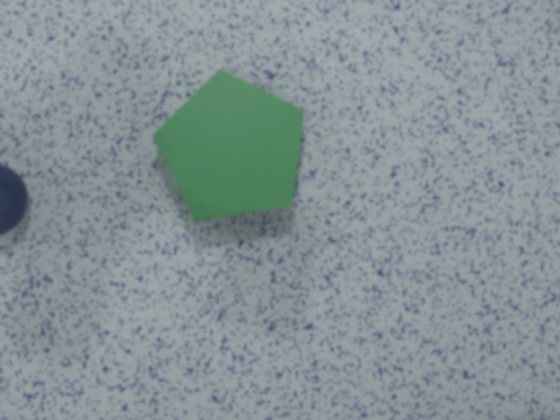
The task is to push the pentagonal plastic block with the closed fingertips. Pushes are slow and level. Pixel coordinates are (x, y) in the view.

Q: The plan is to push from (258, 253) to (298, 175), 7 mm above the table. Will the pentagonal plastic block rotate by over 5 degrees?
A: Yes
